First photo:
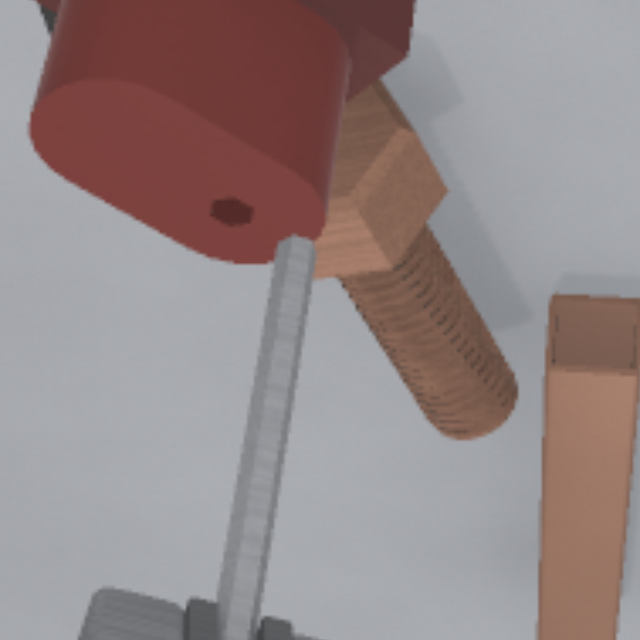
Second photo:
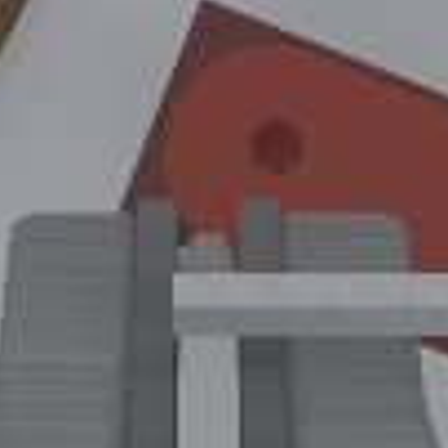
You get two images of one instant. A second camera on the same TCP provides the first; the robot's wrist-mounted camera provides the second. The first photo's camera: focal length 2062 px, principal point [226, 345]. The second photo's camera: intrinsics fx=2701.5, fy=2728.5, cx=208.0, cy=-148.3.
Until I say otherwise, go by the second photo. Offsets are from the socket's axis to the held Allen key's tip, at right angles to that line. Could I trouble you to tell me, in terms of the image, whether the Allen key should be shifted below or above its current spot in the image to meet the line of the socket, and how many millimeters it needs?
Above, 7.5 mm

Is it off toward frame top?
No

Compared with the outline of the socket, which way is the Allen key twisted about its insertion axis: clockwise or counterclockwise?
It's twisted counterclockwise.

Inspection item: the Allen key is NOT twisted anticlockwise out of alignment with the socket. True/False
False

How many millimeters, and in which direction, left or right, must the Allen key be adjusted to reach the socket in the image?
5.1 mm, right

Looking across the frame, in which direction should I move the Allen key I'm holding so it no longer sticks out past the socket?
To the right.
